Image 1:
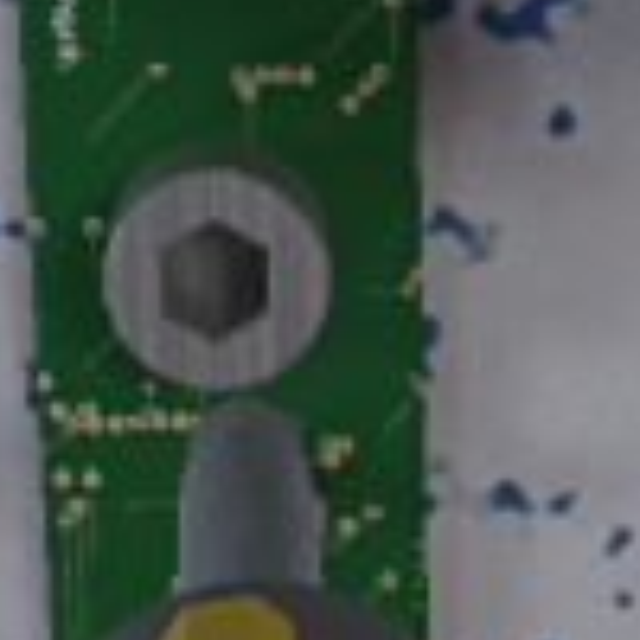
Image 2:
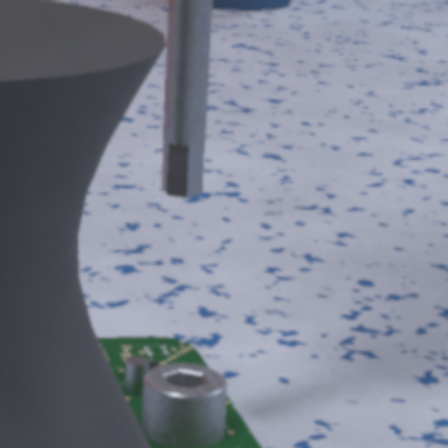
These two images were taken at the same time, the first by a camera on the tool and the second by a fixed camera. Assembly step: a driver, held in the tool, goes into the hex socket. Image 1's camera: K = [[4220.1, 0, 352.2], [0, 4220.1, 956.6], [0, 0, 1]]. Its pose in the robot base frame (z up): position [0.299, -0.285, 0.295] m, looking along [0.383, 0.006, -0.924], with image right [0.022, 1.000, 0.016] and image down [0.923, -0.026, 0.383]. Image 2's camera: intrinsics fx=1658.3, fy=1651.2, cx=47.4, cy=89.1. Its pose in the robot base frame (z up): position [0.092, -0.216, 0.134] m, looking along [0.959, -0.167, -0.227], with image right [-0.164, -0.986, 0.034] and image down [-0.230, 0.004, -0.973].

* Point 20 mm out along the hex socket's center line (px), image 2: (191, 275)
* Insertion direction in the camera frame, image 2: [-0.03, 0.97, 0.23]
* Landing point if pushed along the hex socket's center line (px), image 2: (171, 374)
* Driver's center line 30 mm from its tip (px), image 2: (189, 29)
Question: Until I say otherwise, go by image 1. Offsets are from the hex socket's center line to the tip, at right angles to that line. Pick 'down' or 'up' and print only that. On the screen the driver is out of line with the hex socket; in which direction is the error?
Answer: down
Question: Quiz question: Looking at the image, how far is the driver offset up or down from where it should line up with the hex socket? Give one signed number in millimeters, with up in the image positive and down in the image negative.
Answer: -2.1 mm
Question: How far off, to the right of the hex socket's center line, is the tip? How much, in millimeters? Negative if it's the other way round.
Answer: 2.1
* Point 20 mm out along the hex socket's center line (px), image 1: (212, 356)
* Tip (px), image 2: (181, 192)
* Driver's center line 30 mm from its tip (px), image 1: (250, 582)
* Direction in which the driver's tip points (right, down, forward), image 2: [-0.02, 0.96, 0.27]
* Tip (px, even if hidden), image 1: (245, 453)
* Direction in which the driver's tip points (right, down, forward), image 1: [-0.03, -0.34, 0.94]
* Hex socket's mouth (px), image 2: (185, 378)
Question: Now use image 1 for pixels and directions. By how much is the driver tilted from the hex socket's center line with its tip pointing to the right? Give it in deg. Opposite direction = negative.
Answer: -1.1
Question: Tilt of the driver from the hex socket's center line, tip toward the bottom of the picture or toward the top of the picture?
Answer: Down
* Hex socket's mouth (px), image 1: (217, 282)
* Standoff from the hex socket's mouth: 35.0 mm
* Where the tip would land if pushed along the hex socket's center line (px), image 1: (249, 311)
